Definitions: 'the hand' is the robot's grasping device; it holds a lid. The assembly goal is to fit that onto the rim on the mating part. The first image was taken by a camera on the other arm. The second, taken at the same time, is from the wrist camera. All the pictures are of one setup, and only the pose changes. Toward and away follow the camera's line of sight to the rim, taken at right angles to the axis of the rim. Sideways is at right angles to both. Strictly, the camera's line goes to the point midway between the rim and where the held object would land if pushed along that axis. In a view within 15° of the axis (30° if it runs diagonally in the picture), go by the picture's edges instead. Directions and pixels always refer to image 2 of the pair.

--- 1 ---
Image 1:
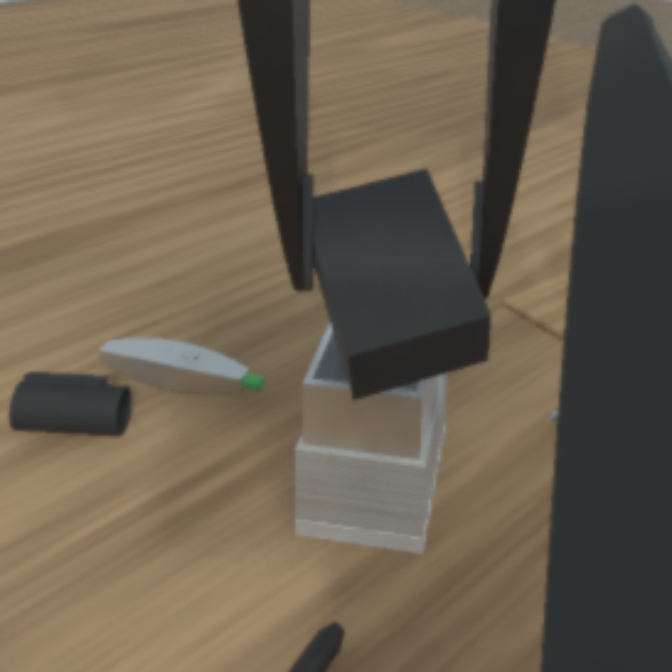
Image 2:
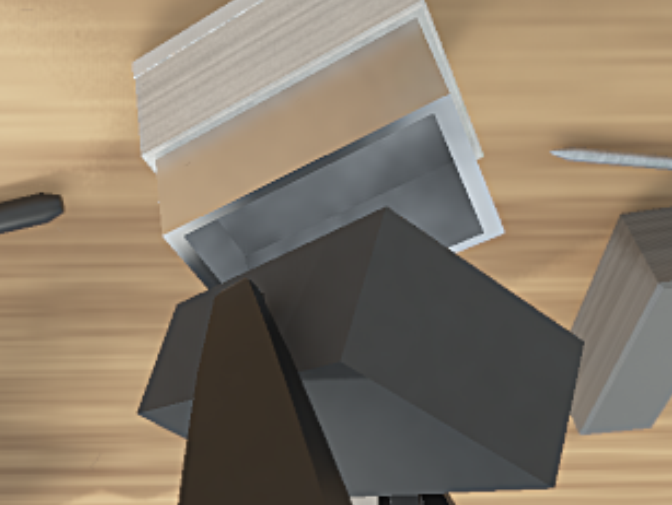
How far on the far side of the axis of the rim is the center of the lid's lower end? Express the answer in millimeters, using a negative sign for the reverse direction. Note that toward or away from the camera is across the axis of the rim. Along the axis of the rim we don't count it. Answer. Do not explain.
+4.1

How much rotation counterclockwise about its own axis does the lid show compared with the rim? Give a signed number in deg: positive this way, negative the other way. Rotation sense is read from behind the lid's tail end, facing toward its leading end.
+26

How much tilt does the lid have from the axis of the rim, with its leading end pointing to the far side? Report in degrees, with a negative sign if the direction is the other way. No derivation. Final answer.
-7

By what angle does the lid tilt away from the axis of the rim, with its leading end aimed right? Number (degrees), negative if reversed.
+26

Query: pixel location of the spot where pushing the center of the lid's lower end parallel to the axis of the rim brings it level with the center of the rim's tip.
[337, 252]

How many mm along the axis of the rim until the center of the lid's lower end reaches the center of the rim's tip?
13.5 mm

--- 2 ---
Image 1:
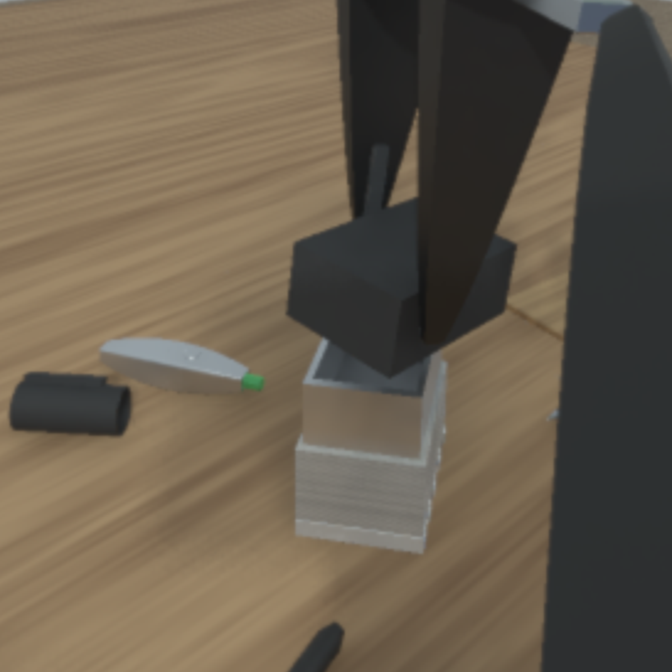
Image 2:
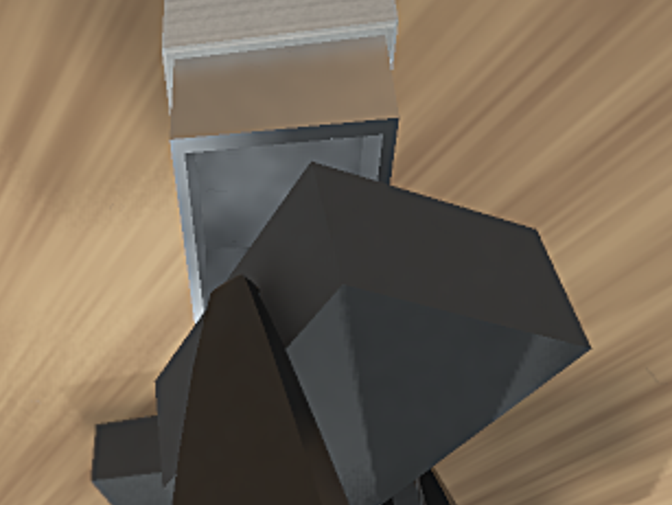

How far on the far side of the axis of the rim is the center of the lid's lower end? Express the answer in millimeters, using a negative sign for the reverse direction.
+4.0

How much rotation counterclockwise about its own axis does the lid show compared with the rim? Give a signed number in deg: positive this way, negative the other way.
-31

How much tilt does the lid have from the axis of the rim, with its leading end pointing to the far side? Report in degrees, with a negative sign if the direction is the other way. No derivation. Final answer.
+1

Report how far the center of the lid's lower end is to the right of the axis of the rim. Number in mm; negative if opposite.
+5.6

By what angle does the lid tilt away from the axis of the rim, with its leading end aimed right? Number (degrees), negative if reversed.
-6

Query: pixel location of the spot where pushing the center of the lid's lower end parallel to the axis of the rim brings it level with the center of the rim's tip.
[319, 254]

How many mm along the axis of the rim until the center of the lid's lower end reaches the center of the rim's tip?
11.4 mm

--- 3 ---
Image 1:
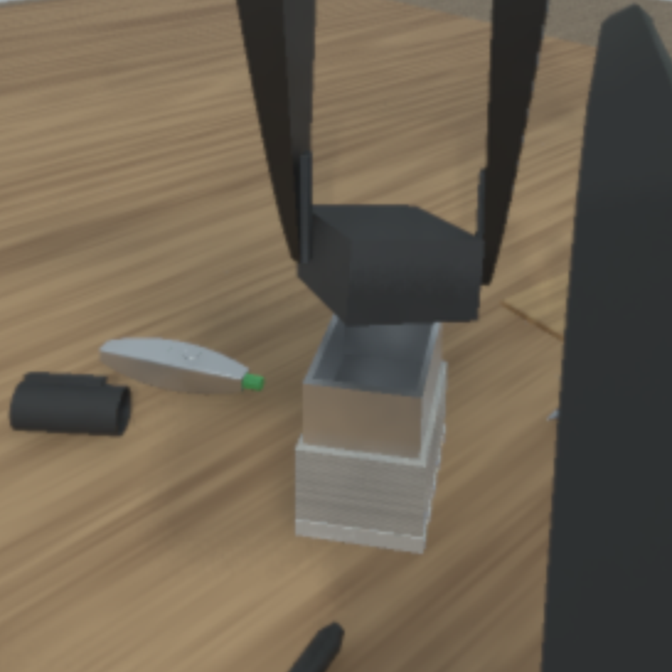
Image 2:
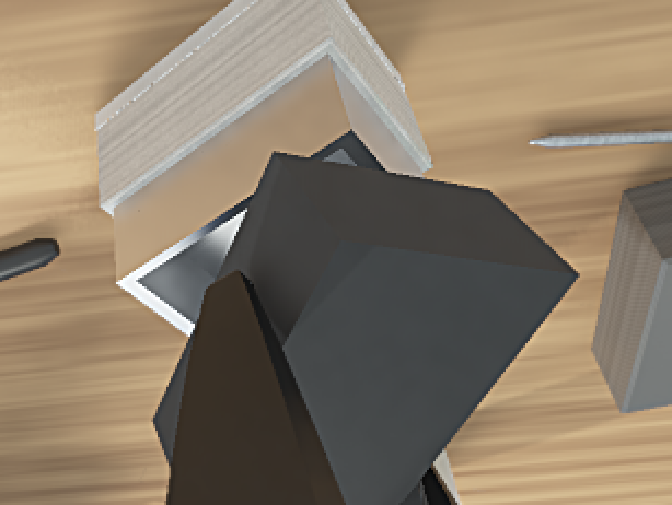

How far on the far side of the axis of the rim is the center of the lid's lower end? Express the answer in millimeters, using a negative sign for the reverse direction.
-1.1

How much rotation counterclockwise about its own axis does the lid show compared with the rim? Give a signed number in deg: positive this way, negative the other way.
+29

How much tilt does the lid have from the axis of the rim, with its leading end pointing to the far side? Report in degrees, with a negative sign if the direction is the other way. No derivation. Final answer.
+6

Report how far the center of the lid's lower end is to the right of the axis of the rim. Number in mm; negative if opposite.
+2.7

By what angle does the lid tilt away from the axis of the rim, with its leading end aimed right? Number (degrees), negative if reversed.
-14

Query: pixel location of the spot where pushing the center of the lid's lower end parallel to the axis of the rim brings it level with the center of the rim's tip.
[294, 254]

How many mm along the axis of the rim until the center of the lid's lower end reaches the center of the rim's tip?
12.0 mm

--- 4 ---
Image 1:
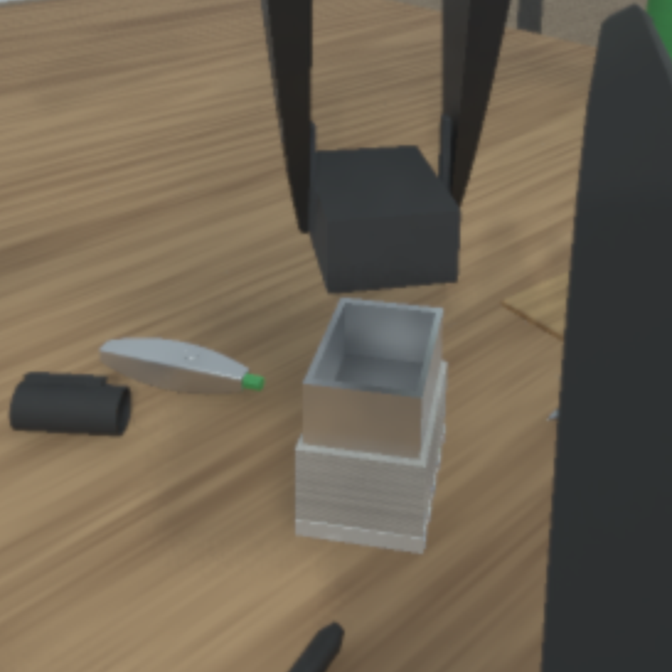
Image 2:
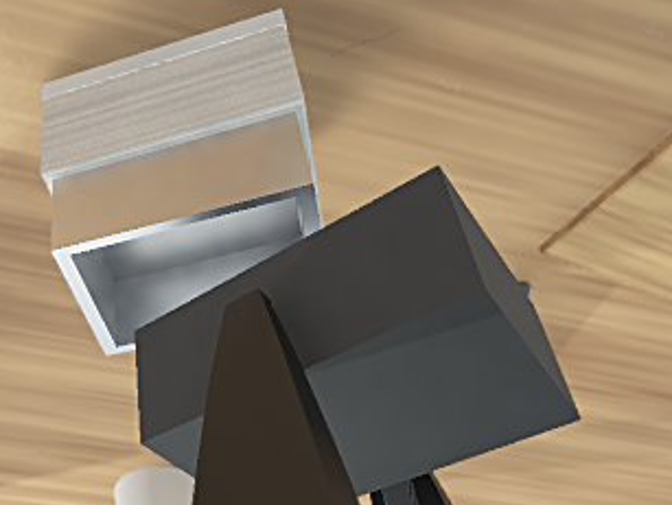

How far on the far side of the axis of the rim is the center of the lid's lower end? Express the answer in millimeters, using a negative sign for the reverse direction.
-5.8

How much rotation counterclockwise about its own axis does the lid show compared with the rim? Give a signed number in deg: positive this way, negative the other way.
+22

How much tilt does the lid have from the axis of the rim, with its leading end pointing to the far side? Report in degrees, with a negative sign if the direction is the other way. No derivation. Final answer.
0

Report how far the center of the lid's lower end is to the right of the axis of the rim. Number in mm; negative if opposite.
+19.3

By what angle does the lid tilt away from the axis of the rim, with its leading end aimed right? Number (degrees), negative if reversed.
0

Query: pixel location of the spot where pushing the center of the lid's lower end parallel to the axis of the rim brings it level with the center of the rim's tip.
[310, 232]

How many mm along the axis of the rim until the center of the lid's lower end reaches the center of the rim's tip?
18.0 mm

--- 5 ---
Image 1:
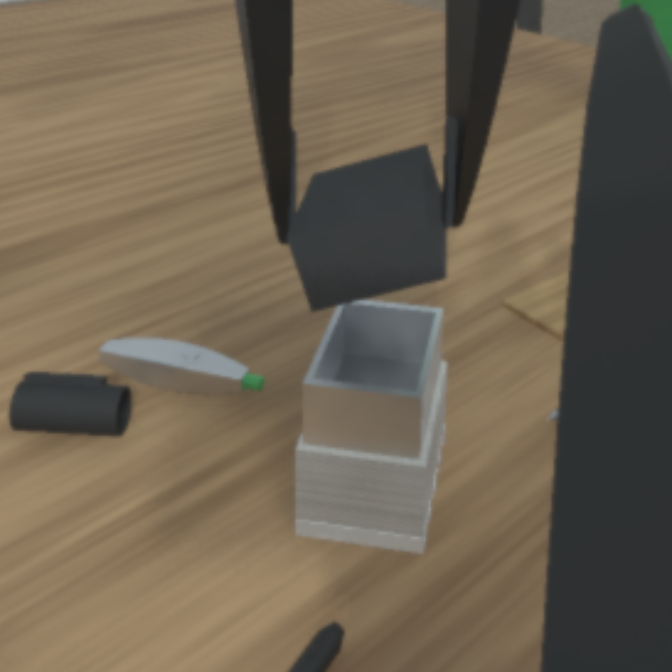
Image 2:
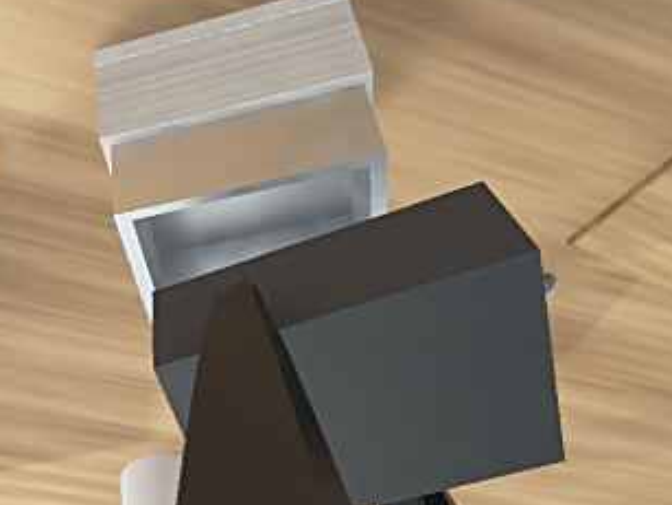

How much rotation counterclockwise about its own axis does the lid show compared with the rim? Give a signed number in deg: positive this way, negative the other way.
+7

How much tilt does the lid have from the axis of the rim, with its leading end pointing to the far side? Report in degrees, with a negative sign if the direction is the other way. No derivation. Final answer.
+18

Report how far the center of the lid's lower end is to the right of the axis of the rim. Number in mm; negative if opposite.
+9.3

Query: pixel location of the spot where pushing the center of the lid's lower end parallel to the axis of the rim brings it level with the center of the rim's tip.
[312, 238]

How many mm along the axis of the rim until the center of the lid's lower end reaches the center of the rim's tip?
20.7 mm

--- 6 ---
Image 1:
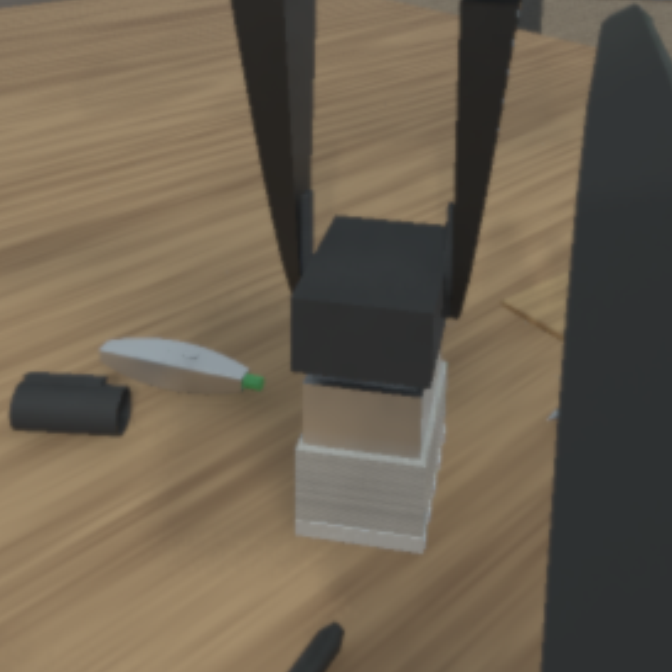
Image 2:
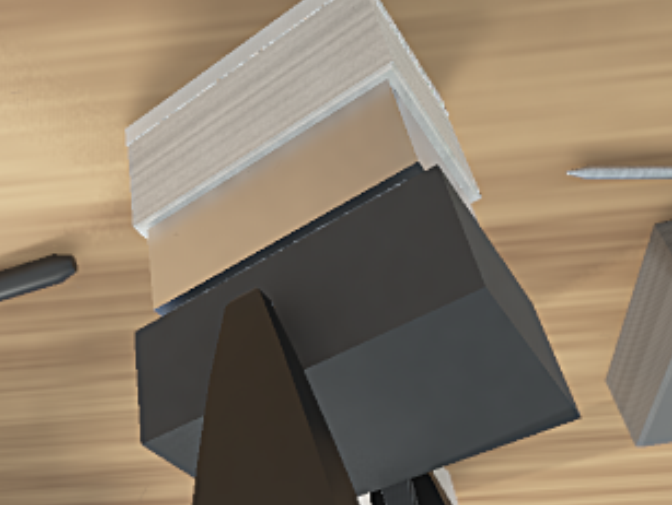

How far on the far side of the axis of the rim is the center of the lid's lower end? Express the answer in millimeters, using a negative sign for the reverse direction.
0.0

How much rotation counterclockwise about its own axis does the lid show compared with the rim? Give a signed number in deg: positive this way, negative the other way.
0

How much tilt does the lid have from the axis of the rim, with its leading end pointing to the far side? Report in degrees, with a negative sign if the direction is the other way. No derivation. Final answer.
0

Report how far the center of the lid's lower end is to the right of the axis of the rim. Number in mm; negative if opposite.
0.0

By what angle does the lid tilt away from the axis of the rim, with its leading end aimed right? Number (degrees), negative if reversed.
0

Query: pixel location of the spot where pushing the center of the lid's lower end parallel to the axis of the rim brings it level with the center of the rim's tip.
[324, 295]

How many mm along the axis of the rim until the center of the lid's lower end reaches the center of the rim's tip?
4.3 mm
